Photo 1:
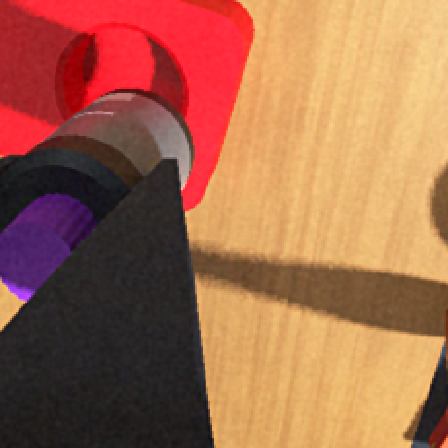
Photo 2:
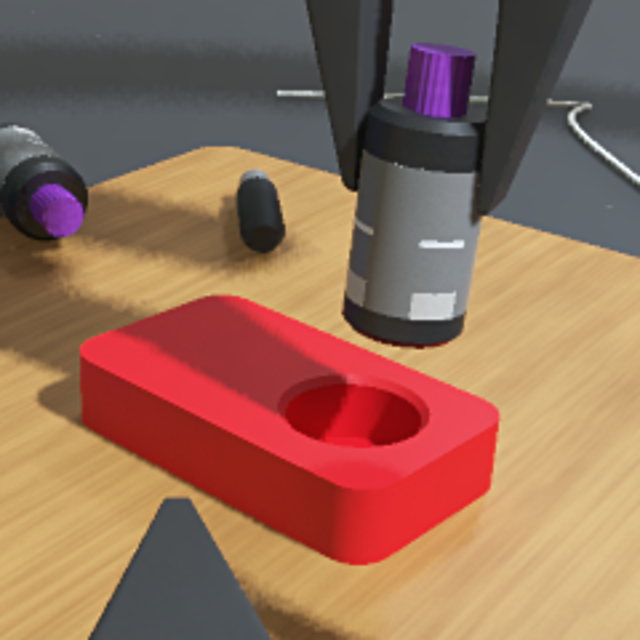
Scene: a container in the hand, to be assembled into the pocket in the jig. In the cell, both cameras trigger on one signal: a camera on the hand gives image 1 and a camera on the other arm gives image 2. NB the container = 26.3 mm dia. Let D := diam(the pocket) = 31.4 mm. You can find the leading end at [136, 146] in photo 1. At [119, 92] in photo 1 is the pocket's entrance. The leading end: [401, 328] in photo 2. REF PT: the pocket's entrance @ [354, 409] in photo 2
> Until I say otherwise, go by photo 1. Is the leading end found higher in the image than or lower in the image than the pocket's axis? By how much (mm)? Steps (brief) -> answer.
Leading end at [136, 146], pocket at [119, 92]
Gap along the axis ≈ 24.5 mm
Pushed straight in, it lands at [163, 109]
Its miss has a component of 16.4 px toward the bottom of the picture
Scale that way ≈ 3.94 px/mm
Offset = 16.4 / 3.94 = 4.2 mm
So: 4.2 mm lower
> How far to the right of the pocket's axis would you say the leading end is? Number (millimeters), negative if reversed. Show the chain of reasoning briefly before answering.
Leading end at [136, 146], pocket at [119, 92]
Gap along the axis ≈ 24.5 mm
Pushed straight in, it lands at [163, 109]
Its miss has a component of 42.4 px right
Scale that way ≈ 3.92 px/mm
Offset = 42.4 / 3.92 = 10.8 mm
So: +10.8
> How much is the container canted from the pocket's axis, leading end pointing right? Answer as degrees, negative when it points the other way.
-2
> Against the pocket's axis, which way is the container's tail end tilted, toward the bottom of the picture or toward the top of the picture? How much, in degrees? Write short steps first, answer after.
Leading end at [136, 146]
50 mm back along its center line: [57, 238]
If it were straight, that would be at [52, 263]
The difference has a component of 25.7 px toward the top of the picture
At about 5.74 px/mm, that's 25.7 / 5.74 = 4.5 mm
Its tail end leans asin(4.5 / 50) = 5° that way, so its leading end points toward the bottom of the picture
So: 5° up
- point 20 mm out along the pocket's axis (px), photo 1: [93, 120]
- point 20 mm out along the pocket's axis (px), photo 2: [359, 329]
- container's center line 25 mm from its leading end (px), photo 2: [418, 217]
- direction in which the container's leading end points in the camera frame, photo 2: [-0.13, 0.92, 0.37]
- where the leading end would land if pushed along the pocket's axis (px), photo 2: [392, 428]
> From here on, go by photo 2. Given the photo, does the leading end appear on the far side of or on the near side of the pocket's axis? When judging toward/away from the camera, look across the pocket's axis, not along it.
near side
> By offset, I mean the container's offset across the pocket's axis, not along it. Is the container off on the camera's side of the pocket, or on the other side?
the camera's side
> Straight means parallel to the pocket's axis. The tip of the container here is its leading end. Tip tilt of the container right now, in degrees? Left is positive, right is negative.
+3°
